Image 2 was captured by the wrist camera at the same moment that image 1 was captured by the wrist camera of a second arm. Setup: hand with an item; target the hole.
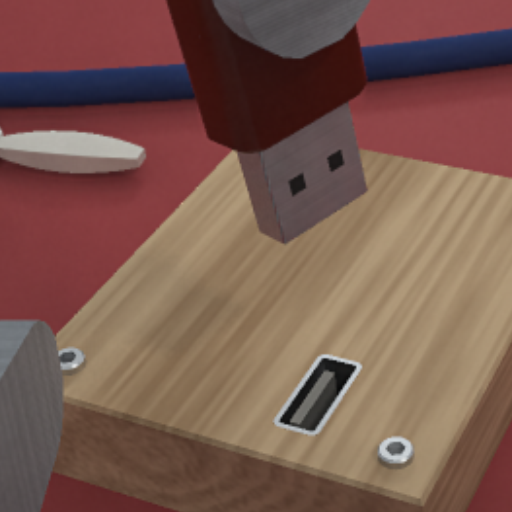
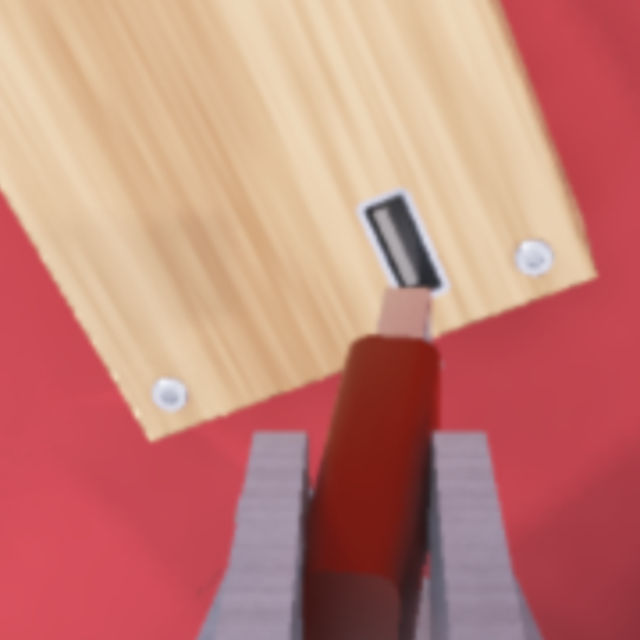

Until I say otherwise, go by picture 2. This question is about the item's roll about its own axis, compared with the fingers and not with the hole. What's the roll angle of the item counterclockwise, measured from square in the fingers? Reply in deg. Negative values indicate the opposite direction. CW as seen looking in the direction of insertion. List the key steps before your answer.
Across its tip, its midline runs from (384, 339) to (431, 342)
Square in the fingers, that would run from (384, 339) to (431, 342)
So it's rolled about 0°
Final answer: 0
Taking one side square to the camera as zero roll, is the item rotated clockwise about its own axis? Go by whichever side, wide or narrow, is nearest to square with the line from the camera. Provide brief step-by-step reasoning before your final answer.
Across its tip, its midline runs from (384, 339) to (431, 342)
Square to the camera, that would run from (384, 336) to (431, 345)
So it's rolled about 8° counterclockwise
Final answer: no
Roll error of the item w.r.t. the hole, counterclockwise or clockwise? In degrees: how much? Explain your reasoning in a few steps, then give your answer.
Across its tip, its midline runs from (384, 339) to (431, 342)
Matched to the hole, that would run from (386, 347) to (430, 334)
So it's rolled about 23° clockwise
Final answer: clockwise, 23°
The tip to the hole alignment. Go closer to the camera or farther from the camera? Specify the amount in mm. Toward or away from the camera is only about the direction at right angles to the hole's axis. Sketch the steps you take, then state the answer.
Picture 2: tip at (408, 341), hole at (403, 248)
Picture 1: tip at (314, 212), hole at (318, 393)
Let g be the gap along the axis, d the offset away from picture 2's camera, and s the offset to the right in picture 2
s ≈ 0.1 mm
In picture 2 it looks 8.7 mm out along the axis: 0.43 g + 0.9 d = 8.7
In picture 1 it looks 19.3 mm out along the axis: 0.73 g - 0.43 d - 0.53 s = 19.3
Solving: g = 25.1 mm, d = -2.3 mm
Final answer: farther, 2.3 mm
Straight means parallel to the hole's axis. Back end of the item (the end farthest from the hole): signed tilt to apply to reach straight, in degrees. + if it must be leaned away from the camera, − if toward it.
-3°
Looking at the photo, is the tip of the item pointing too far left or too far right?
It's pointing too far right.
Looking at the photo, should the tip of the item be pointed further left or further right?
It should be pointed further left.
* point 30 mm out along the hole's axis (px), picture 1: (293, 182)
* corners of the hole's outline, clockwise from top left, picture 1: (323, 357), (357, 366), (313, 432), (277, 422)
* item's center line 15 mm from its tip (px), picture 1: (282, 85)
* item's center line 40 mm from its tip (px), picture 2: (354, 624)
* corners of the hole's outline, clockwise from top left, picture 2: (361, 208), (402, 192), (444, 287), (405, 302)
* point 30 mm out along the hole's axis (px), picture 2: (408, 388)
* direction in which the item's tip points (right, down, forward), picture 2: [0.12, -0.61, 0.78]
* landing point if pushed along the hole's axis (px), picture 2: (404, 228)
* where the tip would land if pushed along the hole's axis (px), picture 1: (333, 384)
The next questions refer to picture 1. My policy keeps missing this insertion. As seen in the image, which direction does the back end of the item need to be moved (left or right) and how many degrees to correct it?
Right, 7 degrees
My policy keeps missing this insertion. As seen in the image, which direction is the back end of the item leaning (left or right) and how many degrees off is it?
Left, 7 degrees
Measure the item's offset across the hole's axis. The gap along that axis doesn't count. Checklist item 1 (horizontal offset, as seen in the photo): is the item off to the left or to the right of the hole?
Right
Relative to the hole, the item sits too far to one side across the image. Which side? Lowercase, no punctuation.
right
